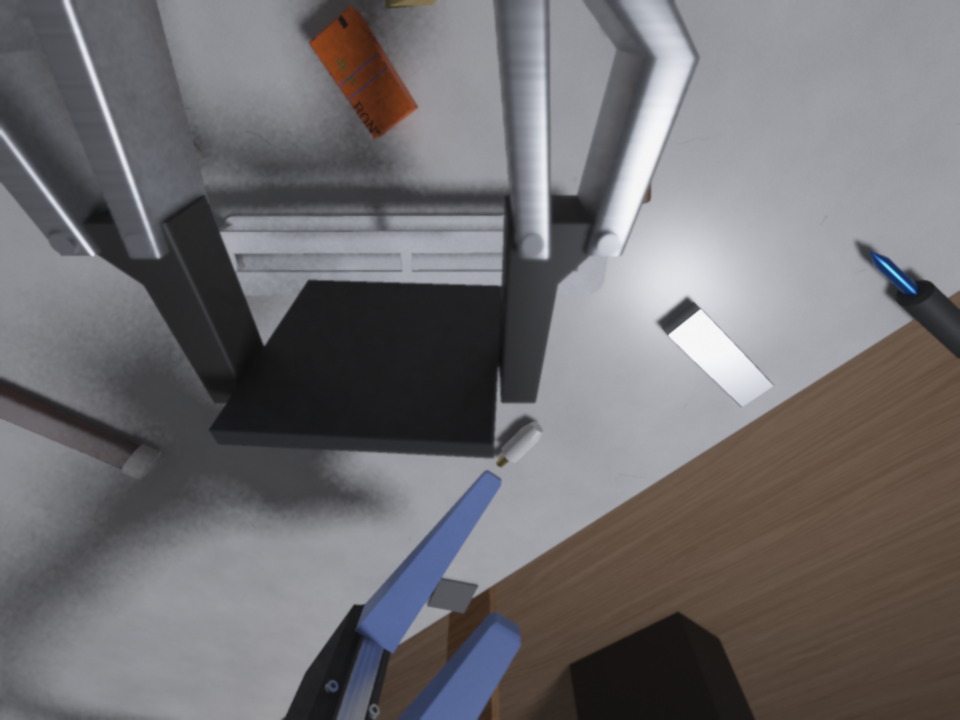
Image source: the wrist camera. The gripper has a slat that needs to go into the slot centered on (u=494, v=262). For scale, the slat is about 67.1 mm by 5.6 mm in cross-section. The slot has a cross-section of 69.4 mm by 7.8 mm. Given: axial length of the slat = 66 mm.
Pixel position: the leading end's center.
(405, 289)
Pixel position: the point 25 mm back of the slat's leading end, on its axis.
(389, 334)
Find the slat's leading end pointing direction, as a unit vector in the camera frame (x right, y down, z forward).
[0.07, -0.67, 0.74]
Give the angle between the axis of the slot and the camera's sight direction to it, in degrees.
19
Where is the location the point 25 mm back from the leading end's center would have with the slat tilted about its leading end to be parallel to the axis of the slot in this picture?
(392, 320)
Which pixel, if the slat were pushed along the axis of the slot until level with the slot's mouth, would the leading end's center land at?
(417, 257)
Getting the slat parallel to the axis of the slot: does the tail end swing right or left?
right
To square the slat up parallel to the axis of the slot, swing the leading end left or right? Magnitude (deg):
2 deg left
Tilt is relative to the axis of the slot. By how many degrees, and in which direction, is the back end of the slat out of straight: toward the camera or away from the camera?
12°, away from the camera
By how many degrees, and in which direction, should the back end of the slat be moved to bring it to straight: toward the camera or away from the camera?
12°, toward the camera
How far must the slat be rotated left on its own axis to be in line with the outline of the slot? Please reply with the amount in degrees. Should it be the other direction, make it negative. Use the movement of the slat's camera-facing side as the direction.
0
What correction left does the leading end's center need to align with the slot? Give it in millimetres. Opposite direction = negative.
-31.8
